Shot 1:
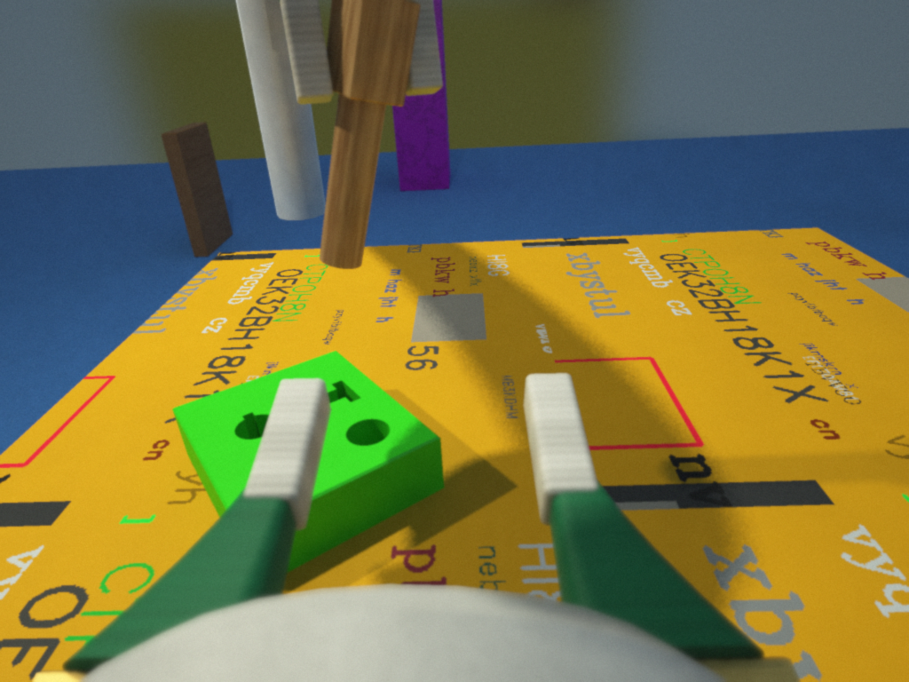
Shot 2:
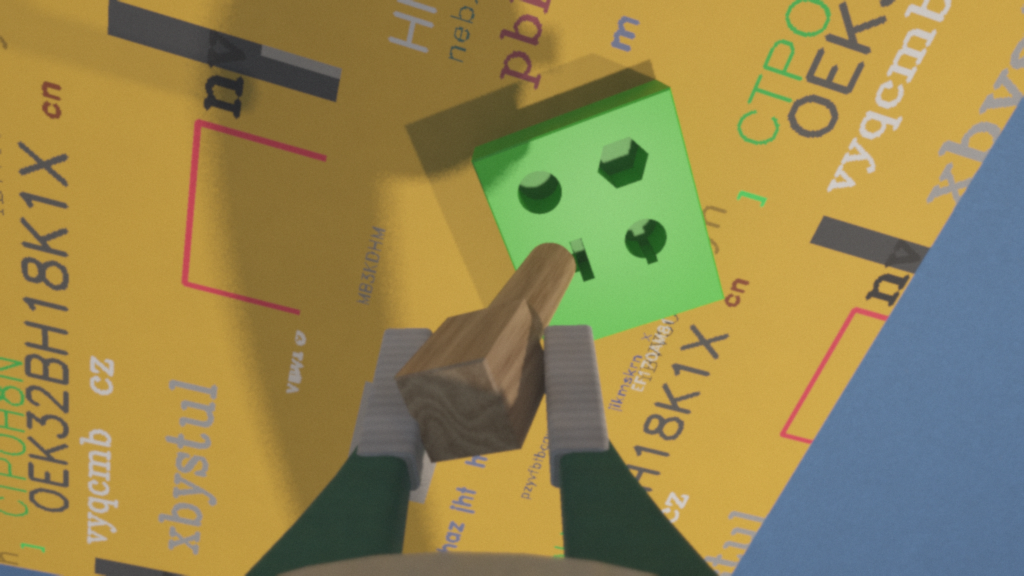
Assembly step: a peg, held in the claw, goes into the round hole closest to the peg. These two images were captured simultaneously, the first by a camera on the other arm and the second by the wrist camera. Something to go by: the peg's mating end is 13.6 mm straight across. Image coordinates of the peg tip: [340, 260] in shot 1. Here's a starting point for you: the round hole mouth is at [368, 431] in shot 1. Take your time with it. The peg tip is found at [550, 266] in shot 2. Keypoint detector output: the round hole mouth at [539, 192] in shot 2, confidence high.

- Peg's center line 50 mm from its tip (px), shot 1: [362, 97]
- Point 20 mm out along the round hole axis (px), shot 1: [361, 387]
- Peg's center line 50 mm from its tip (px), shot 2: [500, 344]
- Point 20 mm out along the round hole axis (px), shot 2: [541, 209]
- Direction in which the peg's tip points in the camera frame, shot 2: [0.25, -0.35, 0.90]
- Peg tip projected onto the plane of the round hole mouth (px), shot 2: [541, 196]
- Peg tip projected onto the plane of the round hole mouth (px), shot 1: [365, 430]

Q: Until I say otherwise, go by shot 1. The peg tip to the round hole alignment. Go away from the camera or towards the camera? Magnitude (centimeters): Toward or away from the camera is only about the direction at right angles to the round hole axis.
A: Towards, 0.13 cm

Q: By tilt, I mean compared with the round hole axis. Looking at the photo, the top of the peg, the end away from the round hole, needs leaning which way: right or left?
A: left

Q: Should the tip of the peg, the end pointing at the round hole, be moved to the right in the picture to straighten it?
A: Yes
